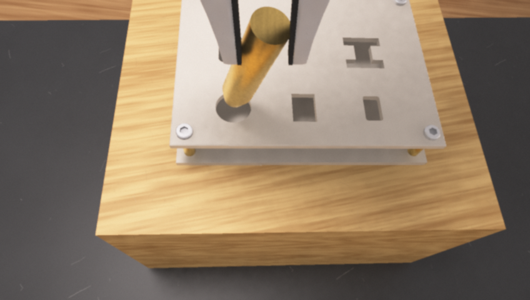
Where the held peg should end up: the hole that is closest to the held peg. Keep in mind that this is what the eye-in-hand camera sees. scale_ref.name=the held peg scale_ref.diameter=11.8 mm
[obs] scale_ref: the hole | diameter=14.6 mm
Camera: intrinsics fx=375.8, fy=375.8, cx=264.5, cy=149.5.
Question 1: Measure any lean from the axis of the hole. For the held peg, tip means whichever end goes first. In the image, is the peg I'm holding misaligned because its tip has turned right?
No
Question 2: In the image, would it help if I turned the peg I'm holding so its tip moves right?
Yes
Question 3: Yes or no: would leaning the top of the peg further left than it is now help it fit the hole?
yes
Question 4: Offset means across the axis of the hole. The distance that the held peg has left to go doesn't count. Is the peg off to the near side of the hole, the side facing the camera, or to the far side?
near
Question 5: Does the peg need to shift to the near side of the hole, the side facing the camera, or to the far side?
far
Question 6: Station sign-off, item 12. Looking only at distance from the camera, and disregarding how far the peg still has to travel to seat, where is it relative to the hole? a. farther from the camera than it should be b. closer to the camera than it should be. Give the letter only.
b
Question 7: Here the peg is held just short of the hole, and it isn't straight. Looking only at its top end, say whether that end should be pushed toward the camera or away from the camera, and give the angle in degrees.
Away from the camera, 8°
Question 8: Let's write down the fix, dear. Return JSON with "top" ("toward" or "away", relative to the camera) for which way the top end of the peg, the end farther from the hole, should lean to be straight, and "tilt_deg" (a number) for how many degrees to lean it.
{"top": "away", "tilt_deg": 8}
